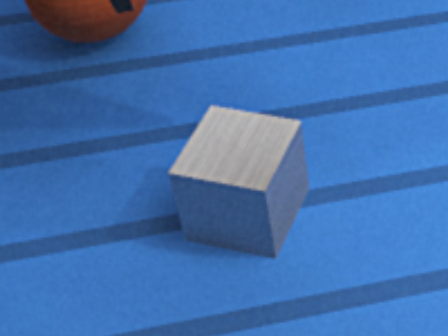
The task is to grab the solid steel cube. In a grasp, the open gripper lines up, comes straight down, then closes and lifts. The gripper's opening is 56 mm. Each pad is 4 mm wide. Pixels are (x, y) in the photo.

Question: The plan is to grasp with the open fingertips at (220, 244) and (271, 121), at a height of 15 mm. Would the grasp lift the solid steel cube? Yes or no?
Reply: Yes
